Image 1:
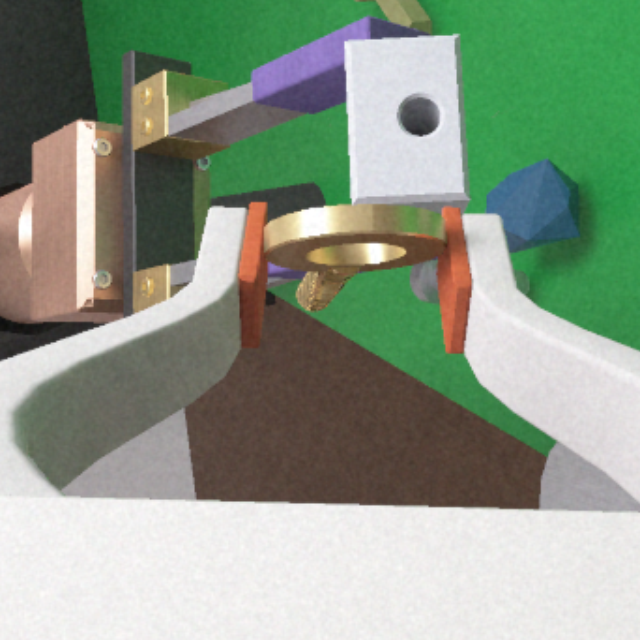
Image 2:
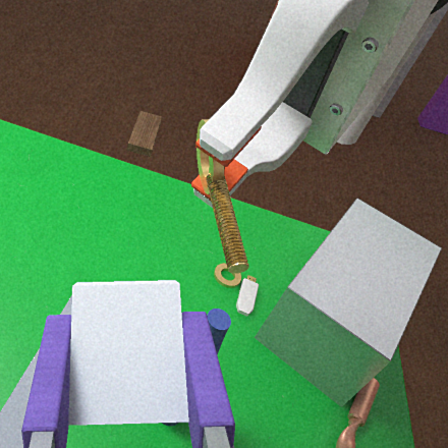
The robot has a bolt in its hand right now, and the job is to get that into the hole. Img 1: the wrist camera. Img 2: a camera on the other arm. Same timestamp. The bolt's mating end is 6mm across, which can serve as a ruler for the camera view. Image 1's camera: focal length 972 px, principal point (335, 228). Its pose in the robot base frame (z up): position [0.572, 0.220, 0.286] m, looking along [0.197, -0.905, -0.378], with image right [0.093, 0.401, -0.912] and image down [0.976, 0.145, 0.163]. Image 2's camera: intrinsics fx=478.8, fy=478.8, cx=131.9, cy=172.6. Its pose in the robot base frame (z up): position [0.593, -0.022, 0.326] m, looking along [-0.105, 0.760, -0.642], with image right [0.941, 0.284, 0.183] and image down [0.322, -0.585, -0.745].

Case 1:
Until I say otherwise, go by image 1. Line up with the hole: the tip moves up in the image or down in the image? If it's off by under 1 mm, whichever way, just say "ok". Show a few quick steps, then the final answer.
Tip at (313, 295), hole at (420, 115)
Gap along the axis ≈ 0.7 mm
Pushed straight in, it lands at (313, 295)
Its miss has a component of 178.8 px down in the image
Scale that way ≈ 5.66 px/mm
Offset = 178.8 / 5.66 = 31.6 mm
Answer: up
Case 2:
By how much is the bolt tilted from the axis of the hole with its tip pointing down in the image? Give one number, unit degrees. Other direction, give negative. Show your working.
Tip at (313, 295)
50 mm back along its center line: (369, 222)
If it were straight, that would be at (286, 254)
The difference has a component of 33.1 px up in the image
At about 8.19 px/mm, that's 33.1 / 8.19 = 4.0 mm
Its back end leans asin(4.0 / 50) = 5° that way, so its tip points down in the image
Answer: 5
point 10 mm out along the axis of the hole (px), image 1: (423, 98)
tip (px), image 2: (238, 269)
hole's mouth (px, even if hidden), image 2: (125, 290)
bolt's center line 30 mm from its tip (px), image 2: (216, 181)
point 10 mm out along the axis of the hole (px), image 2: (125, 258)
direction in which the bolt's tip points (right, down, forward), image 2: [0.10, 0.79, -0.61]
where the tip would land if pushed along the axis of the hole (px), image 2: (239, 271)
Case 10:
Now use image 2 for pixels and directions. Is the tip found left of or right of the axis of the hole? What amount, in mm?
right, 32.8 mm
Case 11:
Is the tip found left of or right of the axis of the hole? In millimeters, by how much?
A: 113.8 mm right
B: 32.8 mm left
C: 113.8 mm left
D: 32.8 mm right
D
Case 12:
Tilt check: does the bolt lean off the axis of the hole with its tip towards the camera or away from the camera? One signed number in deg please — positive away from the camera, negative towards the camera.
-11
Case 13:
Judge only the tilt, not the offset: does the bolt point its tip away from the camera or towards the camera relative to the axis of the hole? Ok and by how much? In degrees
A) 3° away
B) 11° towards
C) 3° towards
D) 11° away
B
